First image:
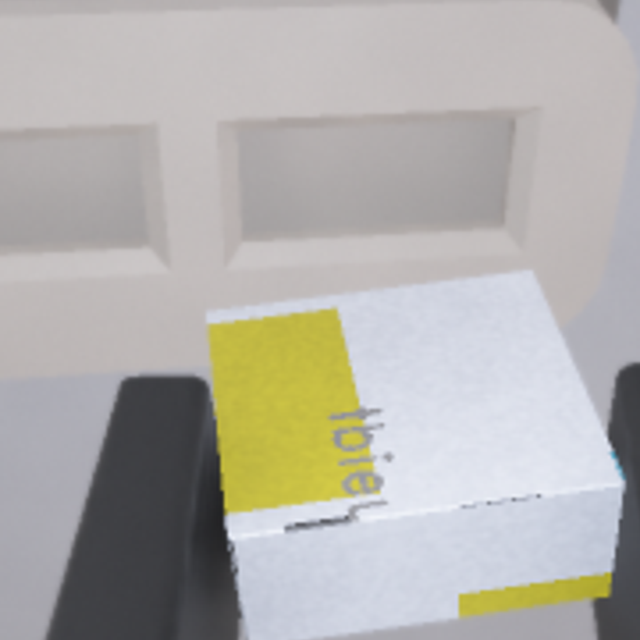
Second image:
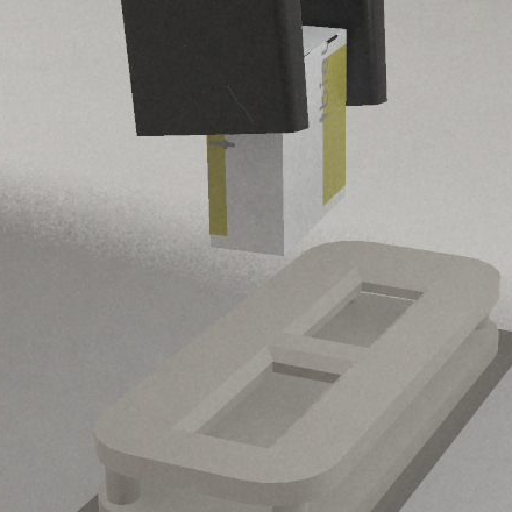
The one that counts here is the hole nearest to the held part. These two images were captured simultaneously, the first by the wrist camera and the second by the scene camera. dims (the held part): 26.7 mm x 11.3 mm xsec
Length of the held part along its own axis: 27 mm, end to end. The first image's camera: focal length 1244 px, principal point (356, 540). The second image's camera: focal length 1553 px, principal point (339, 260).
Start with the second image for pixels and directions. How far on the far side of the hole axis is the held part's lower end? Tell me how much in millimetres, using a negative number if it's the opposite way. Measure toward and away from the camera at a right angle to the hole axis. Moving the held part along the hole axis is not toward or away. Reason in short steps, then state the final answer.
The second image: leading end at (280, 221), hole at (269, 393)
The first image: leading end at (373, 346), hole at (379, 190)
Let g be the gap along the axis, d the offset away from the second image's camera, and s the offset to the right in the second image
s ≈ 2.2 mm
In the second image it looks 25.5 mm out along the axis: 0.89 g + 0.45 d = 25.5
In the first image it looks -4.3 mm across the axis (right is positive): -0.99 d - 0.15 s = -4.3
Solving: g = 26.6 mm, d = 4.0 mm
Final answer: 4.0
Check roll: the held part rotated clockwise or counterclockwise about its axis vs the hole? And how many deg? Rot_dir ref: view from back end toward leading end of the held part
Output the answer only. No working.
5° counterclockwise
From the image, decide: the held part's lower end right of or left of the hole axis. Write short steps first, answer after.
Leading end at (280, 221), hole at (269, 393)
Gap along the axis ≈ 26.5 mm
Pushed straight in, it lands at (283, 381)
Its miss has a component of 14.3 px right
Scale that way ≈ 6.49 px/mm
Offset = 14.3 / 6.49 = 2.2 mm
Final answer: Right
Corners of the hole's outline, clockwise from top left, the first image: (238, 139), (520, 127), (507, 237), (243, 252)
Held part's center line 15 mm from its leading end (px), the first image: (402, 461)
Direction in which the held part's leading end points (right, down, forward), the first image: [-0.14, -0.69, 0.71]
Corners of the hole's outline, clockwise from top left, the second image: (190, 424), (272, 351), (341, 364), (264, 440)
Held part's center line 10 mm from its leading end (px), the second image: (279, 157)
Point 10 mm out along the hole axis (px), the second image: (267, 333)
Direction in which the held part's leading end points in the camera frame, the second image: [0.00, 0.93, 0.37]
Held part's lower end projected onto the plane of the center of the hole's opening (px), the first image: (333, 191)
